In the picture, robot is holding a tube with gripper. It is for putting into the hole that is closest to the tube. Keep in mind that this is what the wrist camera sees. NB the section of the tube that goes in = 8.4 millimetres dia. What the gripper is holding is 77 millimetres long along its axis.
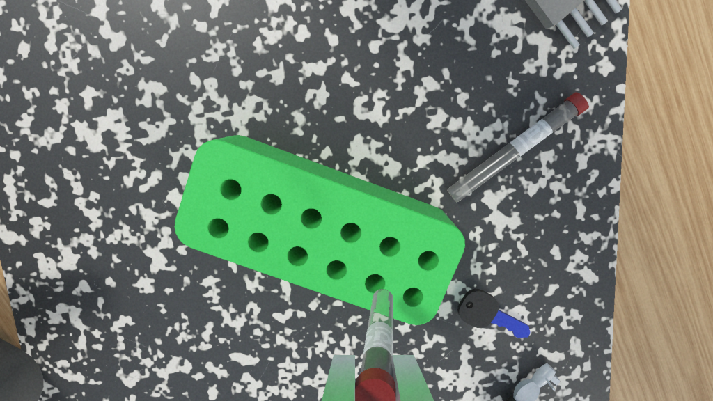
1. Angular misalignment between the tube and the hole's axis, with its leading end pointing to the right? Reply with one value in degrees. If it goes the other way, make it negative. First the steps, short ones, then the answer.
Leading end at (382, 298)
50 mm back along its center line: (378, 350)
If it were straight, that would be at (392, 368)
The difference has a component of 12.1 px to the left
At about 3.4 px/mm, that's 12.1 / 3.4 = 3.6 mm
Its tail end leans asin(3.6 / 50) = 4° that way, so its leading end points to the right
=> 4

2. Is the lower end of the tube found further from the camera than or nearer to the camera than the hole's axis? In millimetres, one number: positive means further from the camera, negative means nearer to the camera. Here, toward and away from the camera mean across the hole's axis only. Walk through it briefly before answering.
Leading end at (382, 298), hole at (375, 283)
Gap along the axis ≈ 20.6 mm
Pushed straight in, it lands at (380, 279)
Its miss has a component of 3.7 px nearer to the camera
Scale that way ≈ 2.1 px/mm
Offset = 3.7 / 2.1 = 1.8 mm
=> -1.8

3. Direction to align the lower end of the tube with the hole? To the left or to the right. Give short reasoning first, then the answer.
Leading end at (382, 298), hole at (375, 283)
Gap along the axis ≈ 20.6 mm
Pushed straight in, it lands at (380, 279)
Its miss has a component of 5.8 px to the right
Scale that way ≈ 2.22 px/mm
Offset = 5.8 / 2.22 = 2.6 mm
=> left

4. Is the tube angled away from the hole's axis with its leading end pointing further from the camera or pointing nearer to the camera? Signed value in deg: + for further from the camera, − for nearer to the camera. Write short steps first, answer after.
If it were straight, the tube would be seen about 24° from end-on
It's seen about 18° from end-on
Its tail end leans 24 - 18 = 6° nearer to the camera, so its leading end points further from the camera
=> 6
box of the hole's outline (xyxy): [364, 274, 385, 293]
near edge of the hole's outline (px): (373, 274)
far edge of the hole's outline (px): (376, 293)
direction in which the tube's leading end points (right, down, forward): [0.09, -0.09, 0.99]
